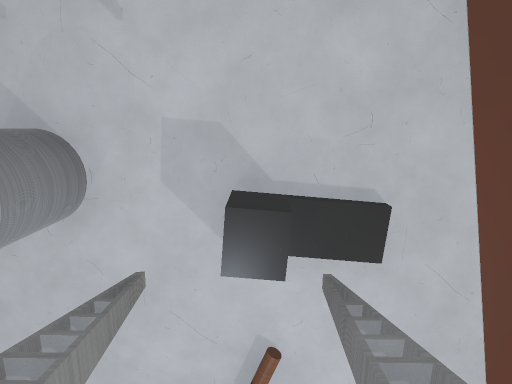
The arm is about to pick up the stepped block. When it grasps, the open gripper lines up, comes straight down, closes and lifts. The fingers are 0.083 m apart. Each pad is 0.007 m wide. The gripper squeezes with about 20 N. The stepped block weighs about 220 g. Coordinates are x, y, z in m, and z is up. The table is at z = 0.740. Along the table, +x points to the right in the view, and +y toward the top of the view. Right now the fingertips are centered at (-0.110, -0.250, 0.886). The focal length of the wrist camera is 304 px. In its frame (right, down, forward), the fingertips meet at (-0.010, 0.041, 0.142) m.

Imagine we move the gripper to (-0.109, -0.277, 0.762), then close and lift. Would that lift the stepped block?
Yes

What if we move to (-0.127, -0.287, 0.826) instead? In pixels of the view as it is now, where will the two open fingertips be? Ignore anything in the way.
(155, 285) and (276, 286)

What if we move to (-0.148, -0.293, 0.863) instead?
(99, 328) and (244, 329)
